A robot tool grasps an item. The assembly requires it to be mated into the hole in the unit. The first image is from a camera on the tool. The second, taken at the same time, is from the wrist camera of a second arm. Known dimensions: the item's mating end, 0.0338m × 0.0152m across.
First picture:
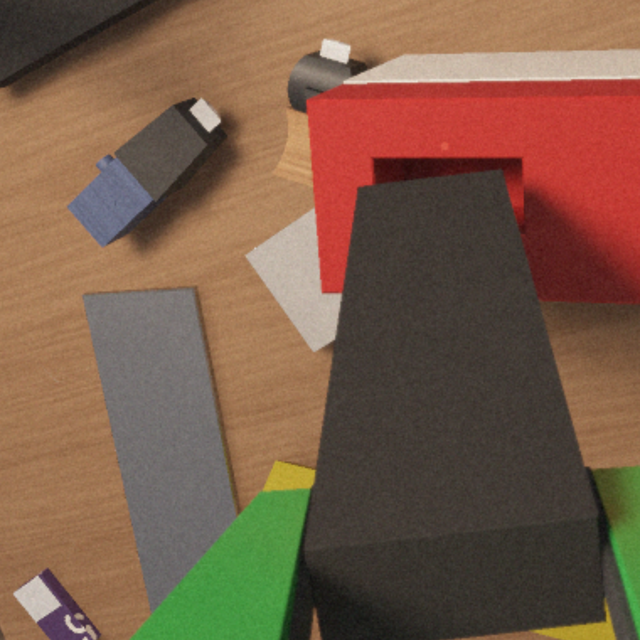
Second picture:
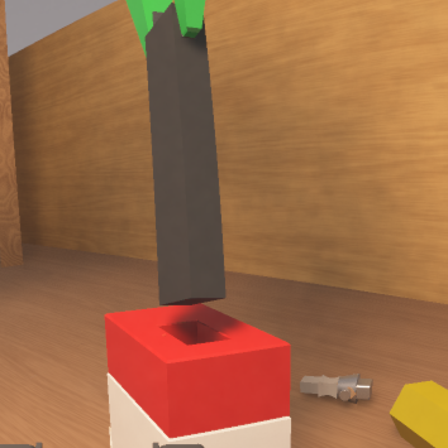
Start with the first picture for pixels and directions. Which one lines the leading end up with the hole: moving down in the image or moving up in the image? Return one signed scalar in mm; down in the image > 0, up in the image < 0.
0
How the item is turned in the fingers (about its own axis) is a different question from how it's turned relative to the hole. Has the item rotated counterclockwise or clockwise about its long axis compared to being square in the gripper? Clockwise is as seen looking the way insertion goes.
counterclockwise
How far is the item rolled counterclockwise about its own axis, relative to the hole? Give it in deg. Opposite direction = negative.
3
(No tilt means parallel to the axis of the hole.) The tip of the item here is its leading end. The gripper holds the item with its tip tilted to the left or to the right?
The tip is tilted to the left.
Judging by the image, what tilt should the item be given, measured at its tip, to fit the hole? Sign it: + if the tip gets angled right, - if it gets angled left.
15°
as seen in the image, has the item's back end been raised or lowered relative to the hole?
it's been lowered.
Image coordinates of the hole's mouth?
(447,196)
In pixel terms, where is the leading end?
(433,208)
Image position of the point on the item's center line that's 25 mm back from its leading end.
(436,248)
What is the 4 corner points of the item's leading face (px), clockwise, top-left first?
(357,186), (502,168), (508,229), (366,246)
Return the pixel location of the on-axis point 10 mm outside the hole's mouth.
(438,206)
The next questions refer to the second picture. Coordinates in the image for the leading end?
(191,302)
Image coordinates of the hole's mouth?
(192,331)
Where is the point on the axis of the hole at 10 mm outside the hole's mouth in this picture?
(191,308)
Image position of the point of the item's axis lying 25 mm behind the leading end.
(188,242)
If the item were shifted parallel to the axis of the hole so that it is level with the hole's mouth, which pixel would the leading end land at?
(192,332)
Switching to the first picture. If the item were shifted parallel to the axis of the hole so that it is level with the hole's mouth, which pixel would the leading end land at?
(446,194)
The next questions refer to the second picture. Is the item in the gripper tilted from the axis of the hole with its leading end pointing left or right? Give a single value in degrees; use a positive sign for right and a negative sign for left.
0
